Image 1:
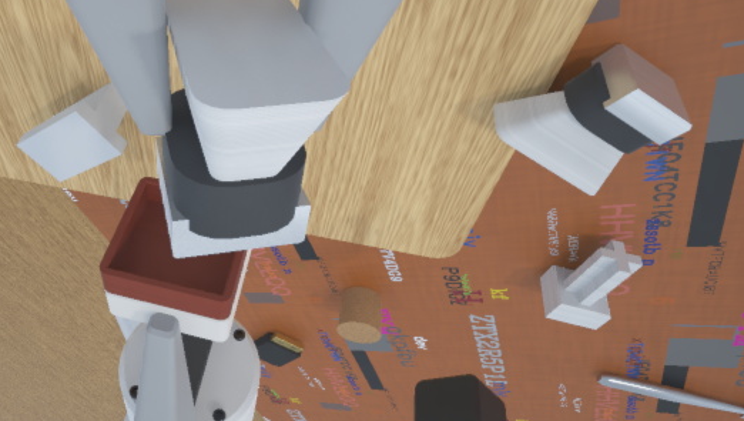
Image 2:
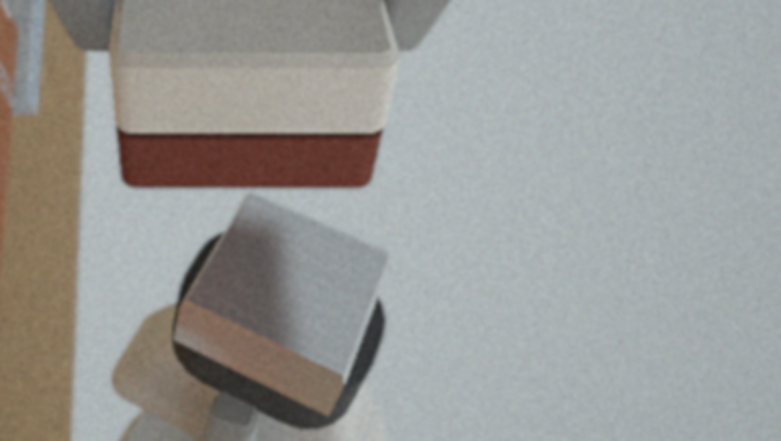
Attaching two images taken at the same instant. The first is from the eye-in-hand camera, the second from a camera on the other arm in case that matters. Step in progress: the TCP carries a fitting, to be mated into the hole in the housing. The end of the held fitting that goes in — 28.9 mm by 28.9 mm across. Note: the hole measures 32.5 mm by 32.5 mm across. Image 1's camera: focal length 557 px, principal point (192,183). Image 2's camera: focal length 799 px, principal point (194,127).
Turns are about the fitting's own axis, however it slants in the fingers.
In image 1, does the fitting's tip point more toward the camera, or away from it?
away

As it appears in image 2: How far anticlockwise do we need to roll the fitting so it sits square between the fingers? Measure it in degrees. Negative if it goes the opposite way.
+9.1

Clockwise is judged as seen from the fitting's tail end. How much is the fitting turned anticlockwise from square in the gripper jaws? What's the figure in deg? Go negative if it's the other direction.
+9.1

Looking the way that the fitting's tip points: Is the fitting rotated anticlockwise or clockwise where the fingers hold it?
anticlockwise

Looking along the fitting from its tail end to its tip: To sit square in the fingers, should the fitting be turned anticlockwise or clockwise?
clockwise
